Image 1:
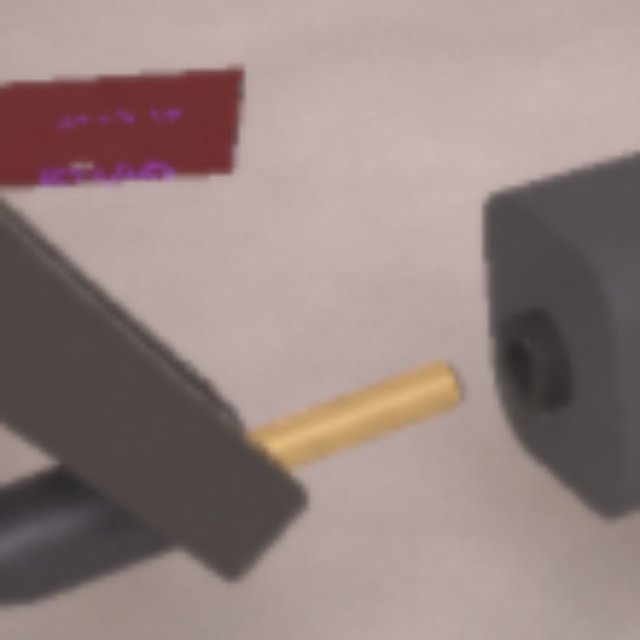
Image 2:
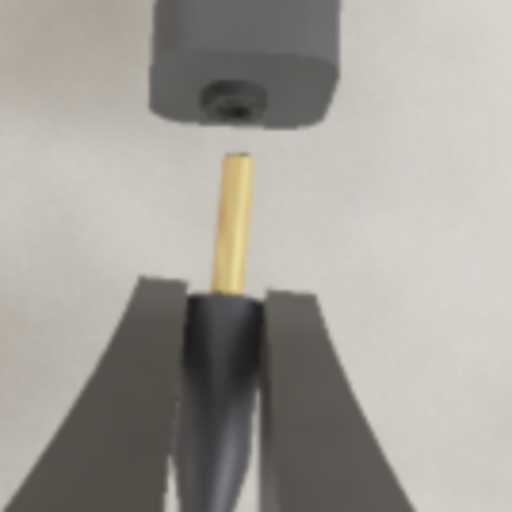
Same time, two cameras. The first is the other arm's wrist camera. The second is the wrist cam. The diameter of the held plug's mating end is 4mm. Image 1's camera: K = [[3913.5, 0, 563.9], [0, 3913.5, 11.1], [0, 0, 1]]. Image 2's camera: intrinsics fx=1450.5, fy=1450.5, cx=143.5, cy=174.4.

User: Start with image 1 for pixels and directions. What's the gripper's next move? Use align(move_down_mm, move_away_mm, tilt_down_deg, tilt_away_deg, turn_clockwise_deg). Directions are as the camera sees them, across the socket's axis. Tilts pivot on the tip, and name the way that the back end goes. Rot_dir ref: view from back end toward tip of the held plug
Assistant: align(0.4, 1.2, -4, -5, 0)
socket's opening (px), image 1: (521, 366)
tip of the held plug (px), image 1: (455, 381)
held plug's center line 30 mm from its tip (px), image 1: (99, 513)
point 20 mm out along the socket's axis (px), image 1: (291, 436)
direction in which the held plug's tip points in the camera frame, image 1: [0.89, -0.31, 0.33]
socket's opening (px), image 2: (233, 111)
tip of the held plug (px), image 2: (239, 155)
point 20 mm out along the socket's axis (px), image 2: (227, 265)
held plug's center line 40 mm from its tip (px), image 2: (208, 486)
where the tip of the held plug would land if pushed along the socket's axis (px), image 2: (241, 109)
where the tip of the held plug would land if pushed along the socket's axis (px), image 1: (525, 360)

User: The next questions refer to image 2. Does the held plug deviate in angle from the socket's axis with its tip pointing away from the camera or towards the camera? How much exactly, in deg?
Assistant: towards, 6°

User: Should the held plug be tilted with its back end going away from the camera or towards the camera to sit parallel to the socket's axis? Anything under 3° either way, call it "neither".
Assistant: towards
